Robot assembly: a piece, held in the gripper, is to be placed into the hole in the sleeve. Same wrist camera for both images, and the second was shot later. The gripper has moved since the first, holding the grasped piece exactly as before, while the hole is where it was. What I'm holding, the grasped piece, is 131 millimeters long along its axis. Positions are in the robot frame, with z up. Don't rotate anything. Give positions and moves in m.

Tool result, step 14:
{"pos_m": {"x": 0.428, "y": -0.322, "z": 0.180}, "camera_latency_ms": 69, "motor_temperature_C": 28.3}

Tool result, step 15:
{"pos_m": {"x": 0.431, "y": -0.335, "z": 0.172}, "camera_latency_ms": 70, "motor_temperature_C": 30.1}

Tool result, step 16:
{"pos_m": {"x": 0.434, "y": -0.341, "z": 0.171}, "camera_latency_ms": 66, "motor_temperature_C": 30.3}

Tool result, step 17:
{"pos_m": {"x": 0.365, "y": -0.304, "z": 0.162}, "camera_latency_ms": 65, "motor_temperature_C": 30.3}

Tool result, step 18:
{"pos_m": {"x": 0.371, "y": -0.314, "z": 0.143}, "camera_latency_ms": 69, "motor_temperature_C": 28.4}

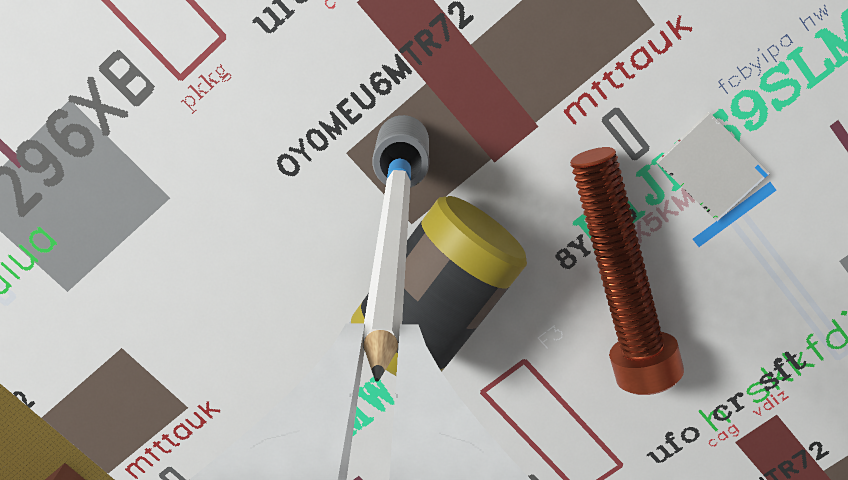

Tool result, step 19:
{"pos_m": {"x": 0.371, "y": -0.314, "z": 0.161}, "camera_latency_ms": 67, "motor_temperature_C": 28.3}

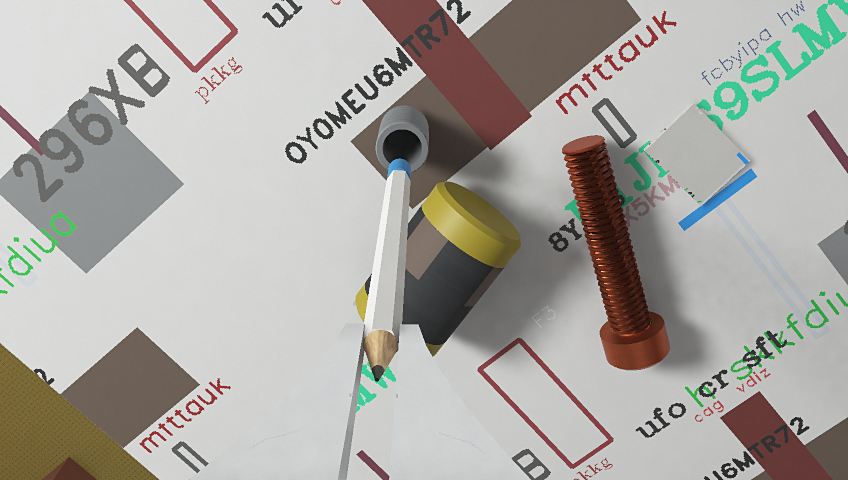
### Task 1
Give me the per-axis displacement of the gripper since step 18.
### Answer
{"x": 0.000, "y": 0.000, "z": 0.018}
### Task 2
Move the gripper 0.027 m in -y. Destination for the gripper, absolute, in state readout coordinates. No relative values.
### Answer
{"x": 0.371, "y": -0.341, "z": 0.161}
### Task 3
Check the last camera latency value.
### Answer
67 ms
